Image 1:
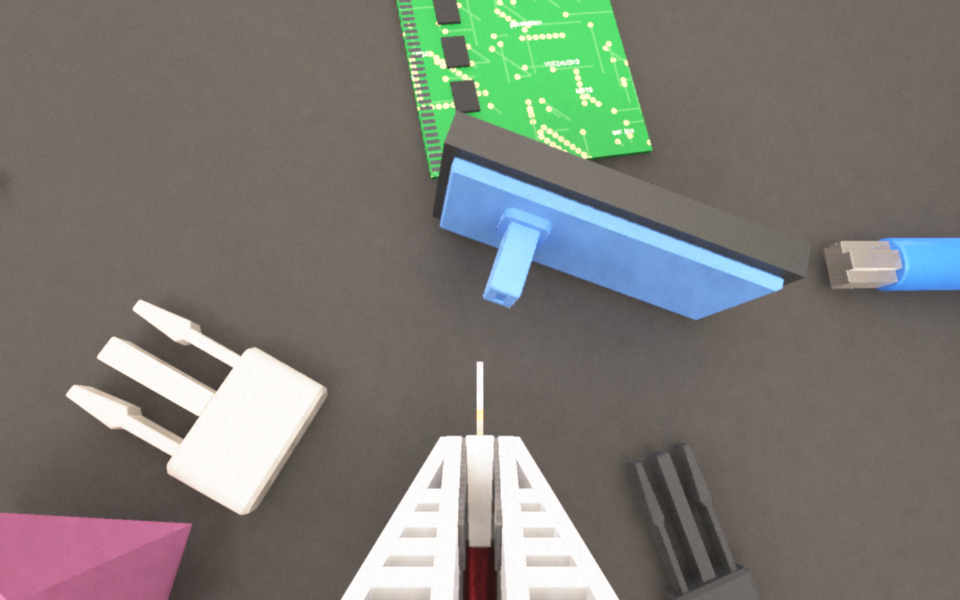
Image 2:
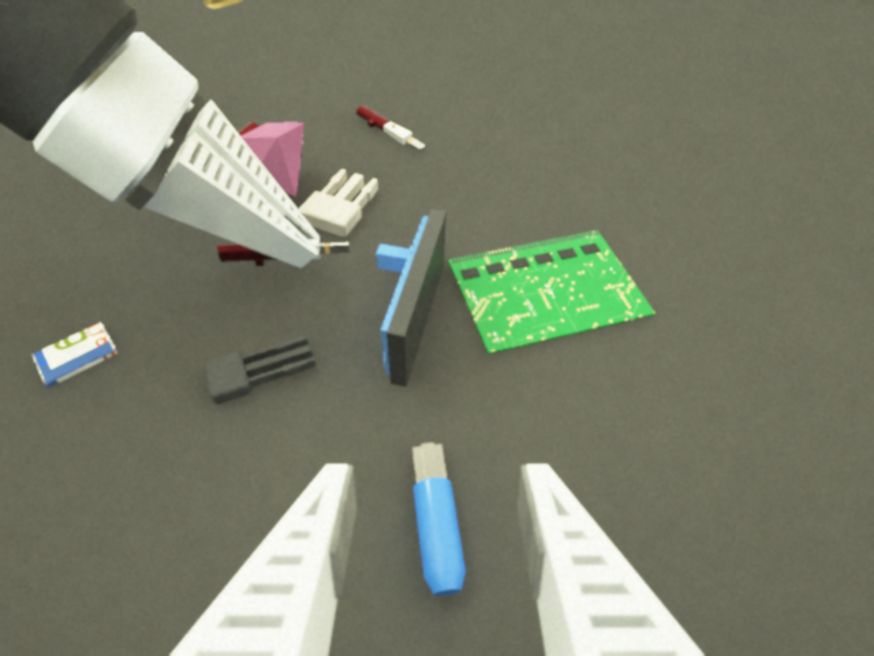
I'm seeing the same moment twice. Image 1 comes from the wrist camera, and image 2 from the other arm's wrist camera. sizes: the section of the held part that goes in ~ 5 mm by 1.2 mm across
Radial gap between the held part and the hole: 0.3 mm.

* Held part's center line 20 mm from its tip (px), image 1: [479, 465]
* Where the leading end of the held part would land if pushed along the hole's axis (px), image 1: [501, 296]
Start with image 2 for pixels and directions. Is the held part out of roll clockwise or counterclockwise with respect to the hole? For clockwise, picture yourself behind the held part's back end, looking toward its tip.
Counterclockwise
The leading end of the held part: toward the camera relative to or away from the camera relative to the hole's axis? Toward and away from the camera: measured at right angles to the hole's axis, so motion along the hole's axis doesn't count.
Toward
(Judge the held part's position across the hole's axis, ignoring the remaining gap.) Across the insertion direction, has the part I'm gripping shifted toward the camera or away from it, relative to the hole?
It has shifted toward the camera.
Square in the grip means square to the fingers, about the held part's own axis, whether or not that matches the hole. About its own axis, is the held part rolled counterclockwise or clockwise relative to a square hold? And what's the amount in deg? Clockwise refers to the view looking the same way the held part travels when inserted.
0°
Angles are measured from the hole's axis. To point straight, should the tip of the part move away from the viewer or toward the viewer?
toward
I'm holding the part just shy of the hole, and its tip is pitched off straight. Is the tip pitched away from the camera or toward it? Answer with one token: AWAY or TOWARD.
AWAY
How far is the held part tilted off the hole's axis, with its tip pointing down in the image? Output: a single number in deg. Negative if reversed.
-13
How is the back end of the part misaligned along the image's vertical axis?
Tilted down
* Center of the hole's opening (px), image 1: [500, 298]
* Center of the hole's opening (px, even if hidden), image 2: [378, 256]
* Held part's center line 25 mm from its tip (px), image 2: [297, 250]
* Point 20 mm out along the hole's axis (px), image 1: [471, 386]
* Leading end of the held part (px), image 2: [348, 247]
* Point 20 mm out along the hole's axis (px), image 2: [339, 249]
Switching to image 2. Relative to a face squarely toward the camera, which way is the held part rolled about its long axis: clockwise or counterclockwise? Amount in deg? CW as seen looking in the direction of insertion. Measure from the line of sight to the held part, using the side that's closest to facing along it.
Can't tell exactly from this view: somewhere between 75° clockwise and 13° clockwise. I'd look again from closer, or from another side.
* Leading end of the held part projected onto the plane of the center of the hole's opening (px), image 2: [378, 253]
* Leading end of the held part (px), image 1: [479, 363]
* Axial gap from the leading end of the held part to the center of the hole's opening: 15 mm
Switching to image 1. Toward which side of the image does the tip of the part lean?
Left
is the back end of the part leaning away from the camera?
yes
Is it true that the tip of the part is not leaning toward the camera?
No
